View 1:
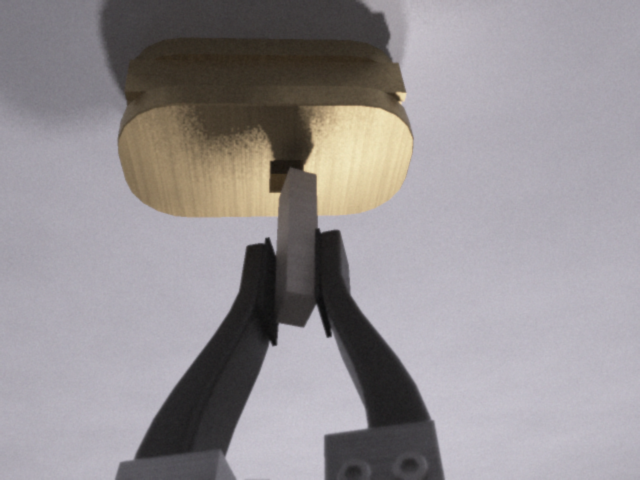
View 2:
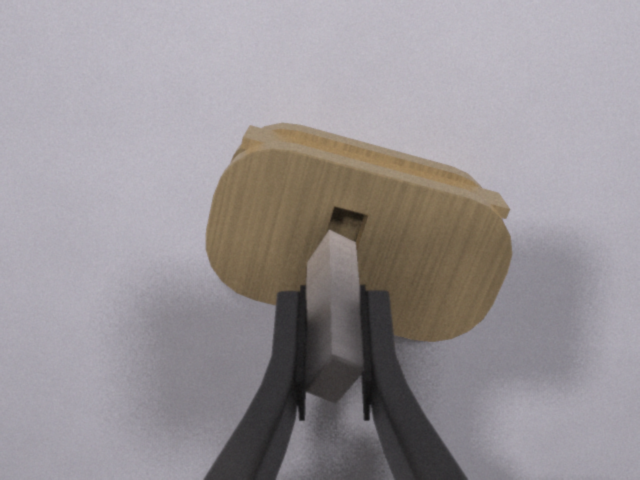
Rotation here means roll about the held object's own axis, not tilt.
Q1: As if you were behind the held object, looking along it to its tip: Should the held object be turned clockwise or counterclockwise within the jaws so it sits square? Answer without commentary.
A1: Counterclockwise
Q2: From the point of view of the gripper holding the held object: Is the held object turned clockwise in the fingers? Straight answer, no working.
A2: Yes
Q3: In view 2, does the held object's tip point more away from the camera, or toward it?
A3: Away
